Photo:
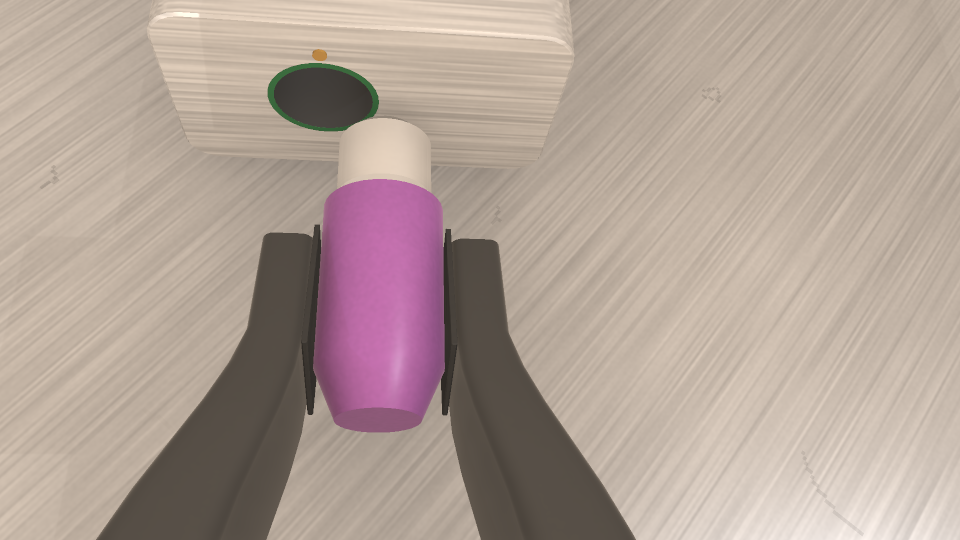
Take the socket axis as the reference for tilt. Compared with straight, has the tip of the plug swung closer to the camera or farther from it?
farther
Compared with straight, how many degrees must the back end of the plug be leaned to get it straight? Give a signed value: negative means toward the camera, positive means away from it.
+2°
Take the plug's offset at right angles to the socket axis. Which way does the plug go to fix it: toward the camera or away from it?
Toward the camera, 5.2 mm.
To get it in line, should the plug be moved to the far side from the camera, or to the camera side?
To the camera side, 5.2 mm.
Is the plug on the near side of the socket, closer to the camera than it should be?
No
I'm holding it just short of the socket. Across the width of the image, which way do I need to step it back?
To the left.
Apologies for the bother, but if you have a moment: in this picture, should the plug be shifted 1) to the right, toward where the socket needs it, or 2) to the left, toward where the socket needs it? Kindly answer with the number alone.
2
